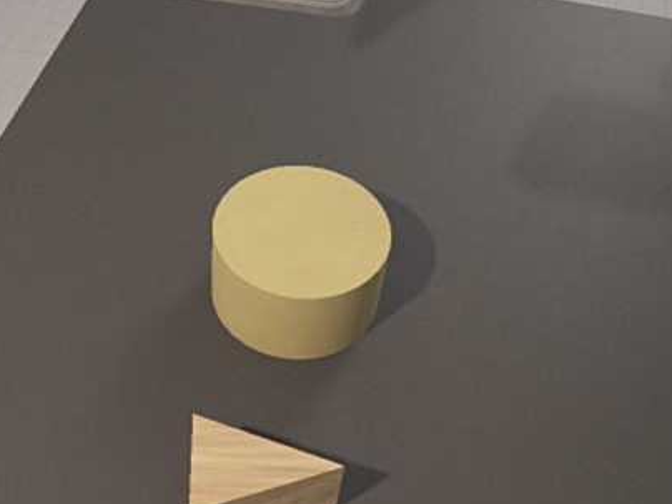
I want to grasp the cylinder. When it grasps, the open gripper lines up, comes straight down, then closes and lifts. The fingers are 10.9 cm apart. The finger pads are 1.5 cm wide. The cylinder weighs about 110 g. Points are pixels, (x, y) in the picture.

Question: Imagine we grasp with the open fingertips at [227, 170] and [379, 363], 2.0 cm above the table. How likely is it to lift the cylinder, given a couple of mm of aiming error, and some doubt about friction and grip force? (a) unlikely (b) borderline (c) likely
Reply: c
